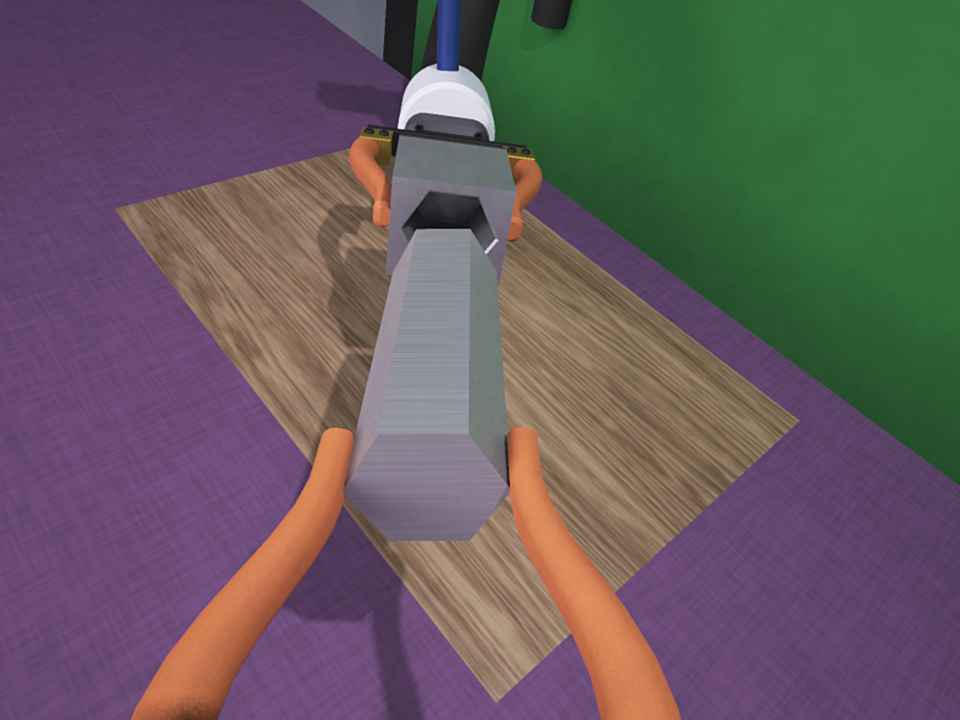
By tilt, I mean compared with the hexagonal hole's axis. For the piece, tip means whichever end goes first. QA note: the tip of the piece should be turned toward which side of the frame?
Left
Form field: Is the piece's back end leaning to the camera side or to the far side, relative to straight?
The back end leans 2° to the camera side.
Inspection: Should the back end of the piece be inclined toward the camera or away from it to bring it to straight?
The back end should be inclined 2° away from the camera.
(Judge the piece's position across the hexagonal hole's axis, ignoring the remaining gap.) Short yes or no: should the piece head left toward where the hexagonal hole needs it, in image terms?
No
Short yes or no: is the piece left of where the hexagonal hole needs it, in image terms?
Yes
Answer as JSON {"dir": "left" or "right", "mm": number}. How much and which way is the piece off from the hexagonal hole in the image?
{"dir": "left", "mm": 2}
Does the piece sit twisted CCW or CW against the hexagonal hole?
It sits twisted 8° CCW.
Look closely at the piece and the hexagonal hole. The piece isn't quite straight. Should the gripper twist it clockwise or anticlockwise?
clockwise
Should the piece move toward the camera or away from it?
toward
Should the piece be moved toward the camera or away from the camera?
toward the camera
